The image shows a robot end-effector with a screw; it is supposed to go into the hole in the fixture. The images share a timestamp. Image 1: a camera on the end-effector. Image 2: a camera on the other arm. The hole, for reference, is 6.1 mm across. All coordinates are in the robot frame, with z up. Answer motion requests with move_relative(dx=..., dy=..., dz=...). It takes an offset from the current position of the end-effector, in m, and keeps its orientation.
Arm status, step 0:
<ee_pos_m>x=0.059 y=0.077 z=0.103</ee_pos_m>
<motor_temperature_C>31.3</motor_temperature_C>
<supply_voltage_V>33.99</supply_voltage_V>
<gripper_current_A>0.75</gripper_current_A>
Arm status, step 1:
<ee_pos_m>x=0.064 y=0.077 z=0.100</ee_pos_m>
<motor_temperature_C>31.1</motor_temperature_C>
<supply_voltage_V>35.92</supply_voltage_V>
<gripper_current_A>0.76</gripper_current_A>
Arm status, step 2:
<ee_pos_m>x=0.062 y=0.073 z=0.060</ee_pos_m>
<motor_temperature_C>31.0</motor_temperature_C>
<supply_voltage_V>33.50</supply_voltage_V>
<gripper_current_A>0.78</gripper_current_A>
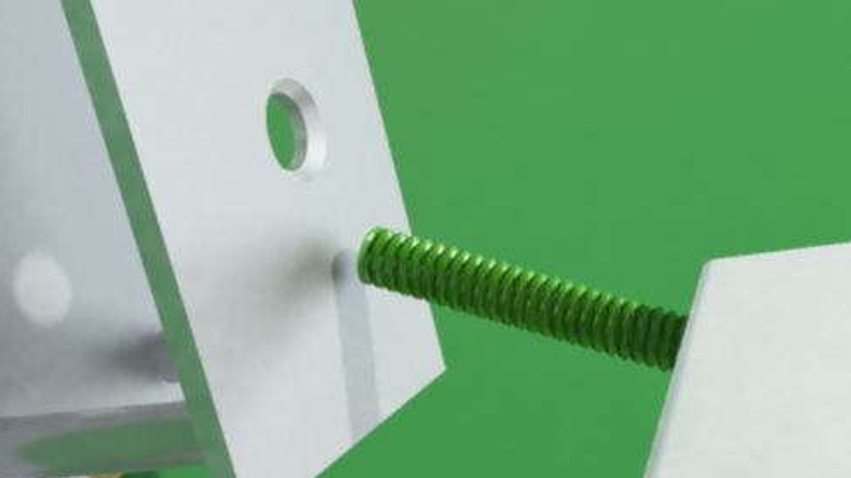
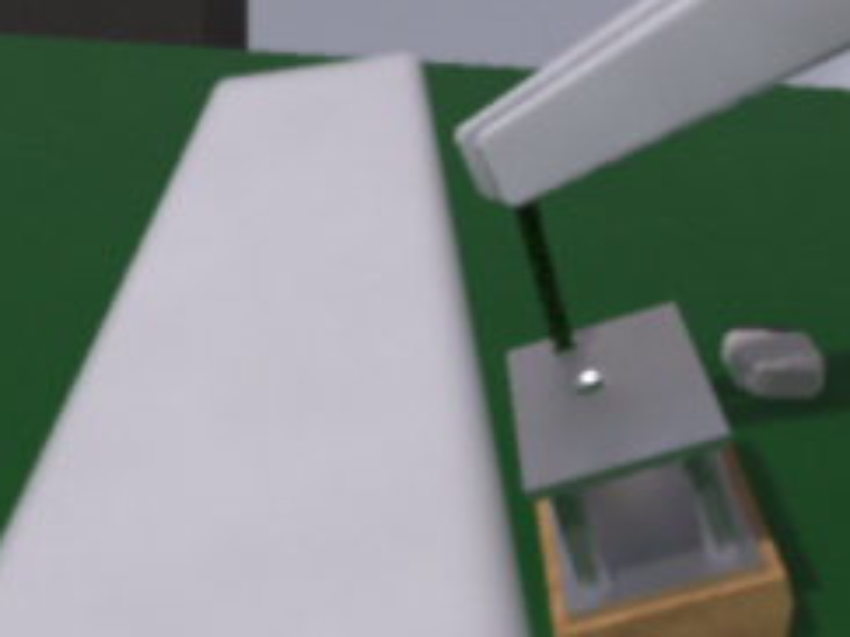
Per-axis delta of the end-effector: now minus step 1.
x=-0.002 y=-0.004 z=-0.040
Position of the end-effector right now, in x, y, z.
x=0.062 y=0.073 z=0.060
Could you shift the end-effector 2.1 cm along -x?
move_relative(dx=-0.021, dy=0.000, dz=0.000)
